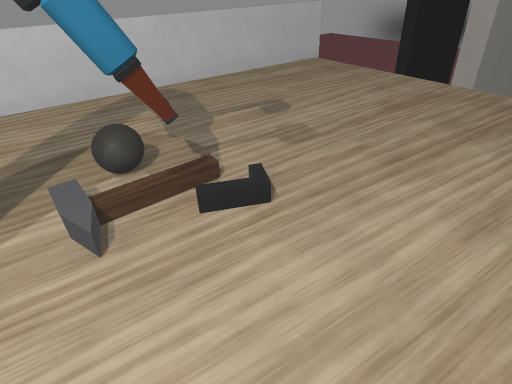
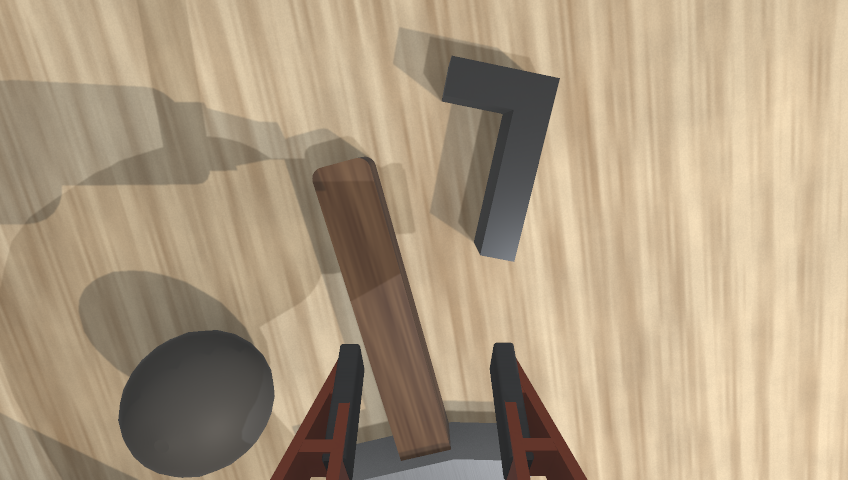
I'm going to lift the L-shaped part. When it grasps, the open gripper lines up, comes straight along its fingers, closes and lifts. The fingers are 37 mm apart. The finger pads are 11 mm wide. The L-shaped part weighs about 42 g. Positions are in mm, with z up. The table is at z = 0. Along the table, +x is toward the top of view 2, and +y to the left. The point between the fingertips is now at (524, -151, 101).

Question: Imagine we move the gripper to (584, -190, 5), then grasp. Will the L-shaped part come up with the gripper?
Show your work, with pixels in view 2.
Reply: Open fingertips: (469, 145) and (547, 144)
Their height above the table: 5 mm
Way in: clear.
The fingers overlap it by 28 mm from their tips.
Width at the pads: 20 mm
Once gripped, the pads press on it head-on.
Weight: about 42 g
Center of mass: (503, 147)
The pads can hold that.
Answer: Yes
